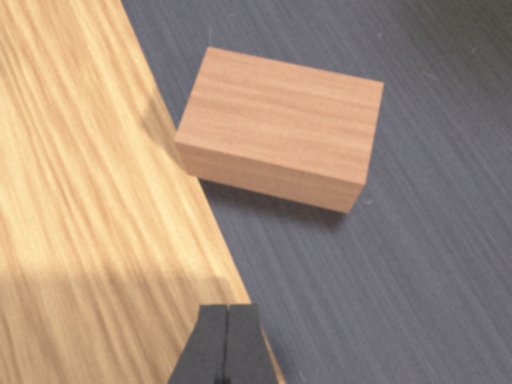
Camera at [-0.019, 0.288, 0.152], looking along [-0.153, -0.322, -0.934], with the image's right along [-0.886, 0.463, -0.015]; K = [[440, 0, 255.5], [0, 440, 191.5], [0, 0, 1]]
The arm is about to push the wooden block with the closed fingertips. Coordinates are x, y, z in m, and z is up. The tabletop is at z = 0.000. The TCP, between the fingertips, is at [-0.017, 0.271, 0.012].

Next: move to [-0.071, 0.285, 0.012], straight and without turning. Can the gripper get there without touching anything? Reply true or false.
true
